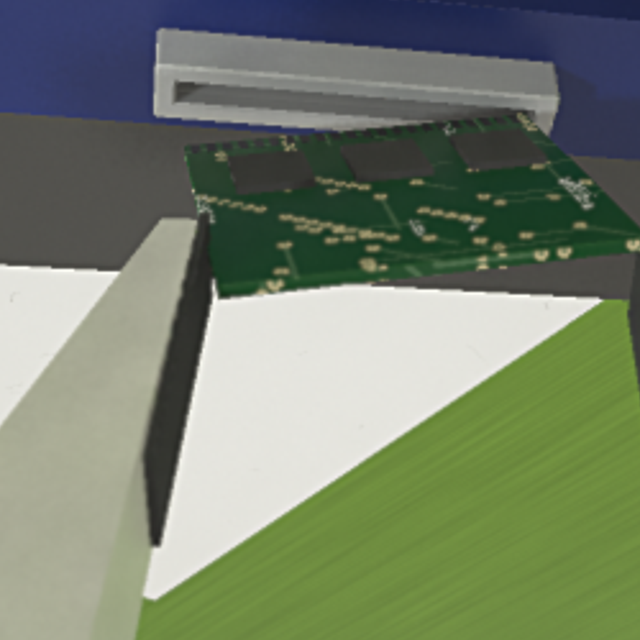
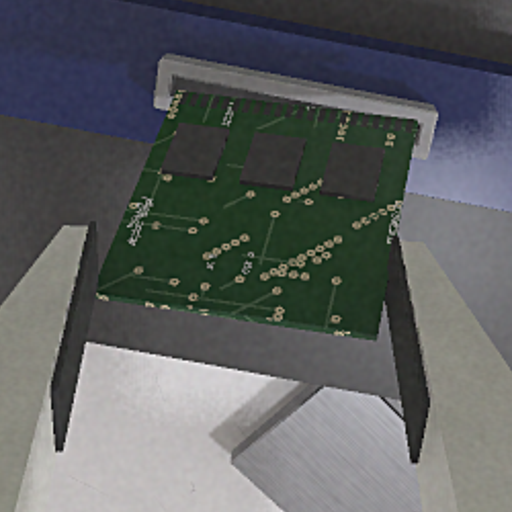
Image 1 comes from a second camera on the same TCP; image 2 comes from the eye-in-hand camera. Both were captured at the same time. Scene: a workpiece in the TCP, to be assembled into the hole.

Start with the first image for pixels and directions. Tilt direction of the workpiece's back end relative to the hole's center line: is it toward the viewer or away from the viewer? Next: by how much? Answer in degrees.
toward, 29.1°
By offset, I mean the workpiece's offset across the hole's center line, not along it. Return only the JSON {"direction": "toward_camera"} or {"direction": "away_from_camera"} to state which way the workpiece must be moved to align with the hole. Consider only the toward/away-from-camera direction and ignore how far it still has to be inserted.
{"direction": "toward_camera"}
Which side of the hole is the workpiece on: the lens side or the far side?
the far side
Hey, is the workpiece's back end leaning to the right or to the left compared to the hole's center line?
right
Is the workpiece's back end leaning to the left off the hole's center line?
no
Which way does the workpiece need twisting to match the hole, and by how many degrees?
Clockwise, 7.7°
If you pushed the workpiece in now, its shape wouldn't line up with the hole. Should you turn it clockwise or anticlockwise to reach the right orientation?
Turn it clockwise.
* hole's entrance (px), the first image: (359, 108)
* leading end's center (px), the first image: (358, 134)
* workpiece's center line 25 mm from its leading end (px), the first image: (394, 192)
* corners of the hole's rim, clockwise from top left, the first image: (177, 83), (536, 112), (530, 132), (176, 104)
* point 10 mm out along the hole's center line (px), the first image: (361, 163)
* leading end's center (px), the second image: (295, 107)
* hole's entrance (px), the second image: (294, 110)
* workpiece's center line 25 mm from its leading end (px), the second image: (266, 202)
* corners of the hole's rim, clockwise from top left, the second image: (172, 76), (420, 124), (416, 143), (169, 96)
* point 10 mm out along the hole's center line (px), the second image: (292, 121)
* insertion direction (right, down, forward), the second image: [0.04, -0.36, 0.93]
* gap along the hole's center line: 4 mm
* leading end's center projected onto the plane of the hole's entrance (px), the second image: (296, 103)
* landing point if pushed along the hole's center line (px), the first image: (357, 115)
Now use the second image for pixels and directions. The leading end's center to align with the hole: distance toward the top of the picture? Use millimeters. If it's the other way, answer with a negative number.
-1
